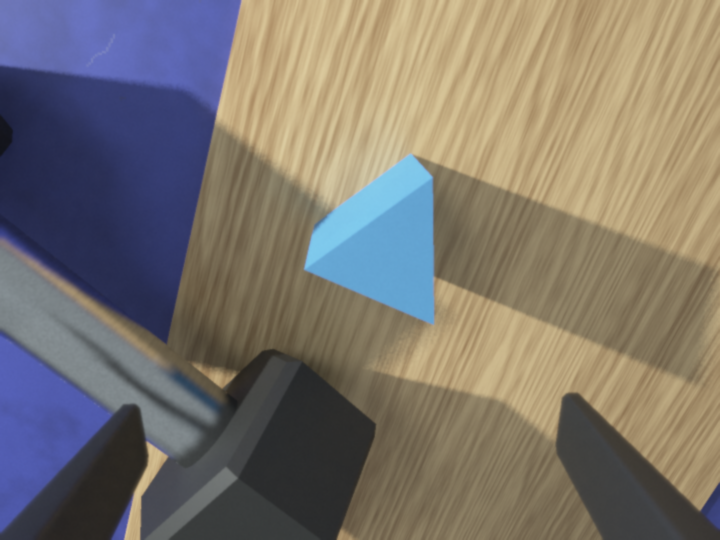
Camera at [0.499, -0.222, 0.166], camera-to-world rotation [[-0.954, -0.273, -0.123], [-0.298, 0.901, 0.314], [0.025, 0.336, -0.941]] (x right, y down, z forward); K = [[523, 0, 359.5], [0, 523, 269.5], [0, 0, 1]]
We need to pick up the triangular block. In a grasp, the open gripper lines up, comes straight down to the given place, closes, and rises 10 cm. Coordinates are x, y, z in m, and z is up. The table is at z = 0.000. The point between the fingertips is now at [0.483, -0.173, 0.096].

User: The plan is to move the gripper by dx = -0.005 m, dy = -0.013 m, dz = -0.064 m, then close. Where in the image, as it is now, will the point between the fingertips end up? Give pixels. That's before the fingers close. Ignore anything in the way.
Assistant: [381, 245]

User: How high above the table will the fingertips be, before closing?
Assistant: 0.032 m

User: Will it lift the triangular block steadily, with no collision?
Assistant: Yes.
